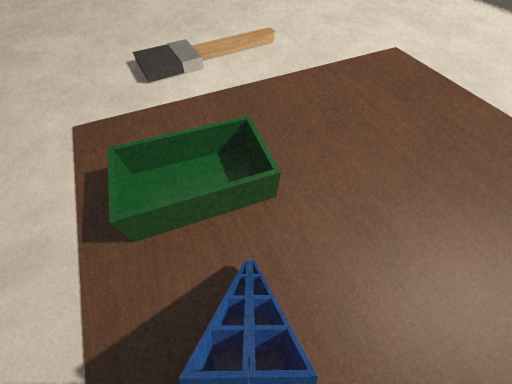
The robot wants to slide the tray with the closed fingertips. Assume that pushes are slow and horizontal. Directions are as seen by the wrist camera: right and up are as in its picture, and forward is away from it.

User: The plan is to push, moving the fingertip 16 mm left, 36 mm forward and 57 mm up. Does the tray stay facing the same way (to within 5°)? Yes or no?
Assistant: No

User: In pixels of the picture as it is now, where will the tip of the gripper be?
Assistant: [231, 181]

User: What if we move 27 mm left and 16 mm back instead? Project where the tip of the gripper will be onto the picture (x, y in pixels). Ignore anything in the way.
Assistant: [200, 277]

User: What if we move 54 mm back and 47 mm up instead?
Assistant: [245, 194]

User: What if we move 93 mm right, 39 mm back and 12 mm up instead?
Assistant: [448, 269]

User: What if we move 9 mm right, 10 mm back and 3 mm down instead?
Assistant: [264, 279]
